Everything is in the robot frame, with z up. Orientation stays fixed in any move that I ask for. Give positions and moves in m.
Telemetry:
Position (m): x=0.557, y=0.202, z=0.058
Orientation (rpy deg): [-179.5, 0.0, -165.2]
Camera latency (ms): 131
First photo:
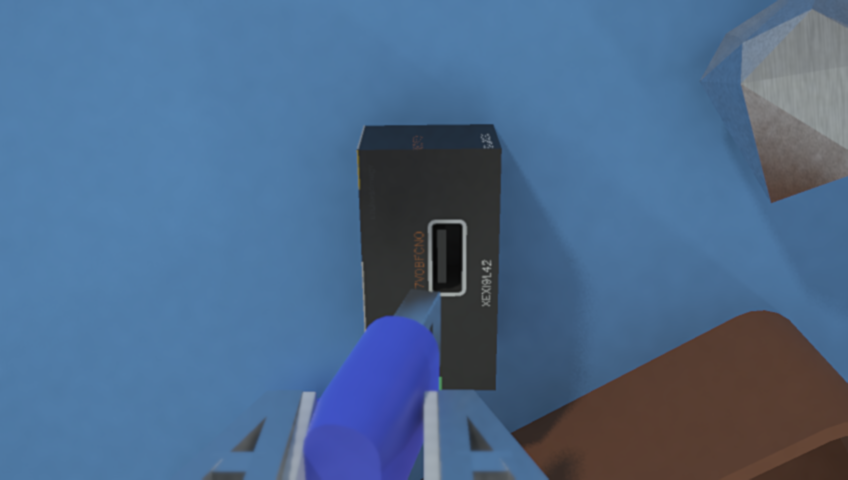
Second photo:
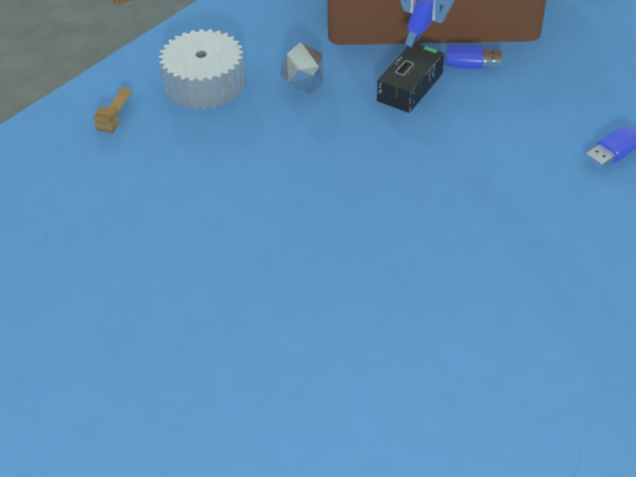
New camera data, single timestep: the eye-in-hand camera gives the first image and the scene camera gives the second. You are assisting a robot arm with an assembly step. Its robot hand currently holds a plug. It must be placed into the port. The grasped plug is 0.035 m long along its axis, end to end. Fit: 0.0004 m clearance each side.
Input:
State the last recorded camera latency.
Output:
131 ms
